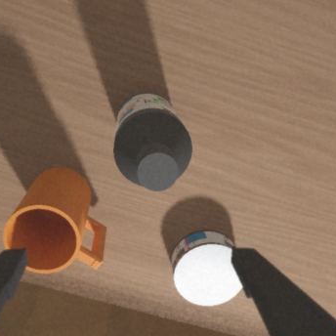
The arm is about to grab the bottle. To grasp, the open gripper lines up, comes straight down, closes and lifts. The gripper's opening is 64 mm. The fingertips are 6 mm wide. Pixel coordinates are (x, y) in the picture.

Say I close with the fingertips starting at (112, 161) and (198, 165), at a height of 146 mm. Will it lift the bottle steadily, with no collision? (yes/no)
yes
